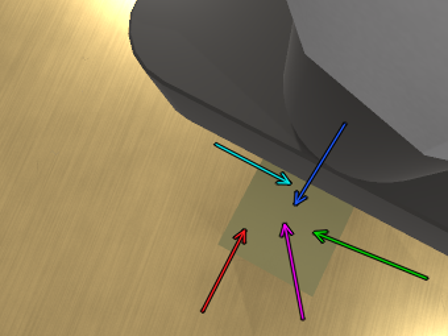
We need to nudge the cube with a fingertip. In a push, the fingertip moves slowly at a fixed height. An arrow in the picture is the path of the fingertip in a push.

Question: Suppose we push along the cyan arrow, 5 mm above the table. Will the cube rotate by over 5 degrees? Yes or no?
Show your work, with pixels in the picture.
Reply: The push goes from (215, 144) to (289, 183).
In the picture, it goes mostly right.
The center of mass is at (285, 220).
The push's line passes above the center of mass.
Pushing right, above the center of mass, turns it clockwise.
Answer: Yes
